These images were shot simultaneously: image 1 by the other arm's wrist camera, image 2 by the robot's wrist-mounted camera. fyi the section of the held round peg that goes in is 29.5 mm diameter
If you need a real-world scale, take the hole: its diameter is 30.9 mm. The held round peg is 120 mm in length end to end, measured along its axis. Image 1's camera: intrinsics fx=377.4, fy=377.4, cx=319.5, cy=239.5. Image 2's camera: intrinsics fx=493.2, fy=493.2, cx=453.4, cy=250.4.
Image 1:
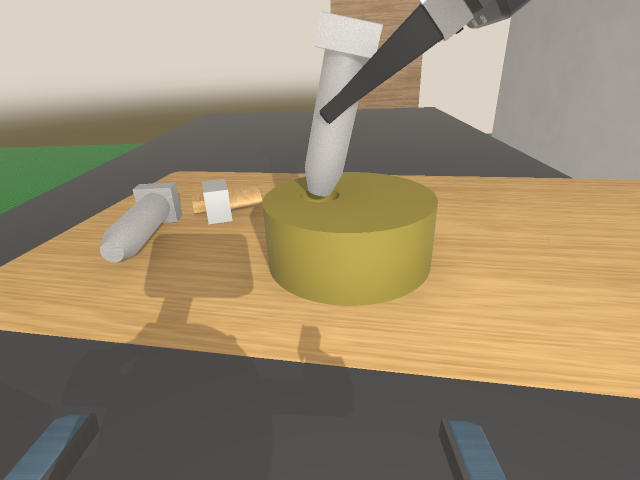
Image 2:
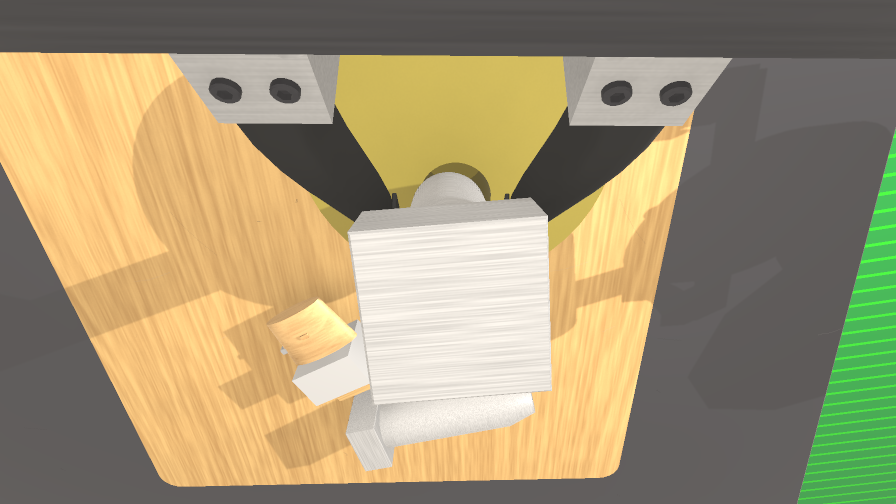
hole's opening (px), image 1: (319, 195)
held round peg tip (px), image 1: (319, 191)
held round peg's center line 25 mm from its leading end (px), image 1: (325, 161)
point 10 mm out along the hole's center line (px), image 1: (319, 183)
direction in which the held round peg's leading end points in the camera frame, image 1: [-0.18, 0.85, 0.49]
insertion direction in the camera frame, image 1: [0.03, 0.90, 0.44]
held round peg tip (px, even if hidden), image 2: (448, 200)
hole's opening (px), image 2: (455, 196)
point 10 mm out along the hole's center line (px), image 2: (455, 206)
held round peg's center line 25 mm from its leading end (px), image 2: (448, 213)
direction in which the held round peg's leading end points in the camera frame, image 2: [-0.02, -0.29, 0.96]
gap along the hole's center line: 0.22 cm
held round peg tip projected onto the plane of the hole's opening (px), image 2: (448, 198)
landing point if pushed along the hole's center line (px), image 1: (319, 193)

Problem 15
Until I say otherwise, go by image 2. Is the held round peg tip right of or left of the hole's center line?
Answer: left

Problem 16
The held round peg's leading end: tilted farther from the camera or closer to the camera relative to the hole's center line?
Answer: farther

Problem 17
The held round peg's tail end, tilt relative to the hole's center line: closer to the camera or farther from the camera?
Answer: closer
